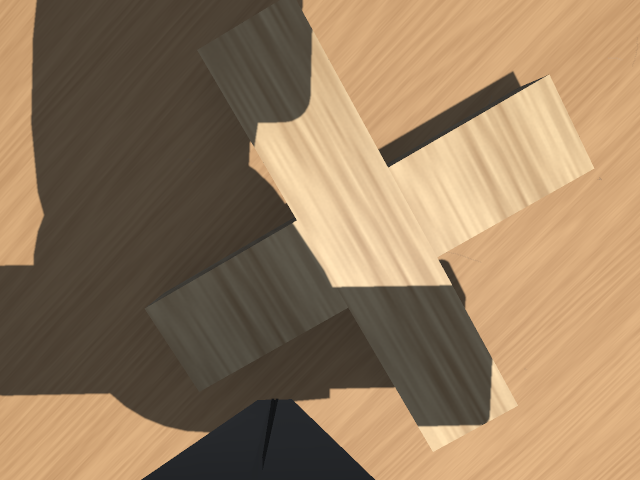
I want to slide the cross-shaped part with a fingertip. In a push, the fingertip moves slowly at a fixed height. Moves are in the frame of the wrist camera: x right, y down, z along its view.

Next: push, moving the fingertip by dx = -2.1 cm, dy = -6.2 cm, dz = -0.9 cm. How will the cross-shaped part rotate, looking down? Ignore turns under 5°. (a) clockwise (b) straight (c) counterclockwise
a
